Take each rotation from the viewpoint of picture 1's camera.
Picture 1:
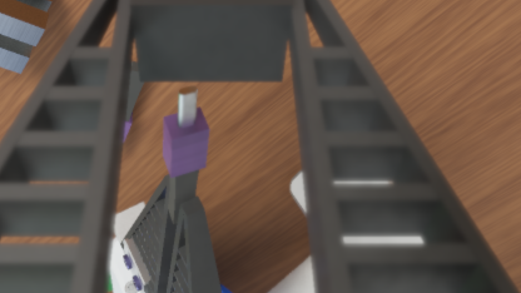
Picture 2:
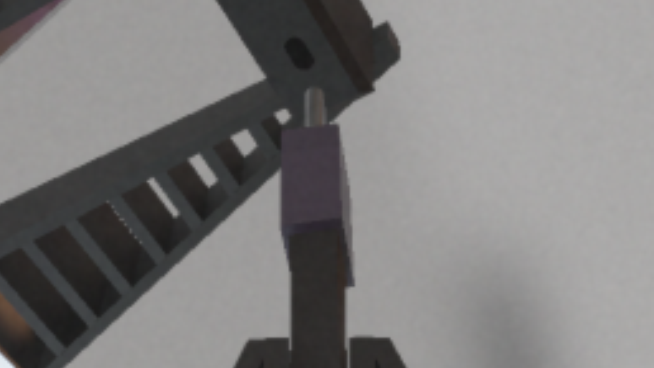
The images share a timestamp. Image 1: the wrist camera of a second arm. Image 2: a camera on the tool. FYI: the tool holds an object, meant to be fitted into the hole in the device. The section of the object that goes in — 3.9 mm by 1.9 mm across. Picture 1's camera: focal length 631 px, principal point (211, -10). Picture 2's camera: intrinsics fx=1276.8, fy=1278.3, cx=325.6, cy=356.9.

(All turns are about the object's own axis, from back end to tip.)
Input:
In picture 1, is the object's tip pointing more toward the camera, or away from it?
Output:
Toward
